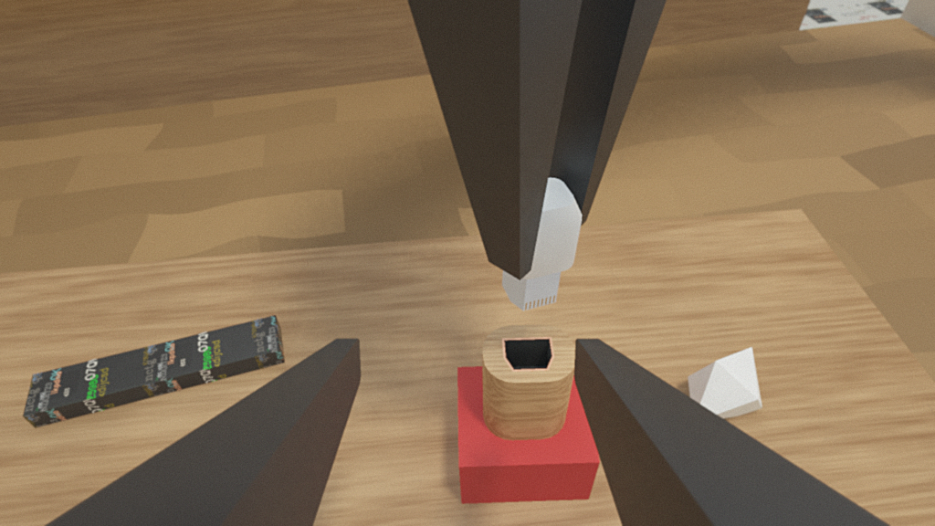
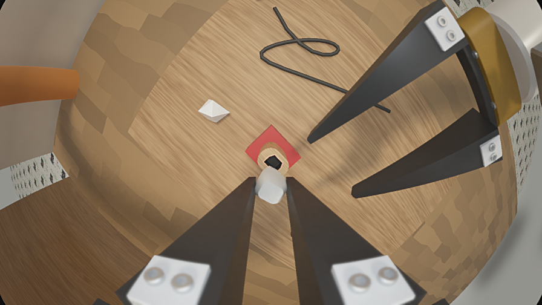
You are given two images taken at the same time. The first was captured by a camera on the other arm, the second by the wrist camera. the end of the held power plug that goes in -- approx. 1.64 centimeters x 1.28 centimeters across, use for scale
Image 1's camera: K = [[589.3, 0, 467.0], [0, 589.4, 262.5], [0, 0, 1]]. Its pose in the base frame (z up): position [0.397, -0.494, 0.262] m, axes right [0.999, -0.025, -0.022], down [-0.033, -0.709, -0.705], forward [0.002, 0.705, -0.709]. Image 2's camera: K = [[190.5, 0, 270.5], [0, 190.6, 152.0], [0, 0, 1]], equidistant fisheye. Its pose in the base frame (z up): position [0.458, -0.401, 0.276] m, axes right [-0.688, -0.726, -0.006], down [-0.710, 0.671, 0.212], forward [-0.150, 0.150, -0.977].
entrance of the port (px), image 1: (528, 354)
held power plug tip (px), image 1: (531, 293)
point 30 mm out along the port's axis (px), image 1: (533, 299)
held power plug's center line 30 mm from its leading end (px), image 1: (540, 226)
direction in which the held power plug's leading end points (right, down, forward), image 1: [0.00, 0.70, 0.72]
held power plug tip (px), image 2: (271, 174)
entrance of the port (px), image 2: (273, 163)
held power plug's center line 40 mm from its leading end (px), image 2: (270, 192)
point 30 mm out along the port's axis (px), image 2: (274, 172)
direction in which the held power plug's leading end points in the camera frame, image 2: [0.02, -0.19, 0.98]
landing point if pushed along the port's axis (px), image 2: (271, 165)
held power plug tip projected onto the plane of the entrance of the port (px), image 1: (527, 346)

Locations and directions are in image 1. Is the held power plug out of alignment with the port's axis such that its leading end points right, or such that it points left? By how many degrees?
left, 1°

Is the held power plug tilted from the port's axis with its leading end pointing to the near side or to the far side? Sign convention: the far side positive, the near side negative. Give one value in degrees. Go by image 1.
0

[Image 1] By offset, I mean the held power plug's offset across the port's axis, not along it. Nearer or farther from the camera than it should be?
farther

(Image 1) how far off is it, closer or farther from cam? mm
farther, 3.3 mm

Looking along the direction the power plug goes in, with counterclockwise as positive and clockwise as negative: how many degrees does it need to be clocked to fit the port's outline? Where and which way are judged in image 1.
-17°

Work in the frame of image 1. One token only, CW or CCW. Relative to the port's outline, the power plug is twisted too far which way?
CCW
